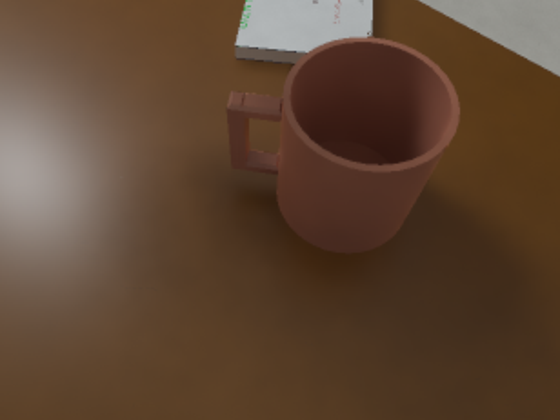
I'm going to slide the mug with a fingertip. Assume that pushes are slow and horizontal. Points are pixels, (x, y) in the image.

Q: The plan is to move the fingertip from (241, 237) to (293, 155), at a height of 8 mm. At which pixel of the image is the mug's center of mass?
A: (341, 157)

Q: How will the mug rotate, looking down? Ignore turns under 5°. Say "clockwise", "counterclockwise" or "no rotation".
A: clockwise
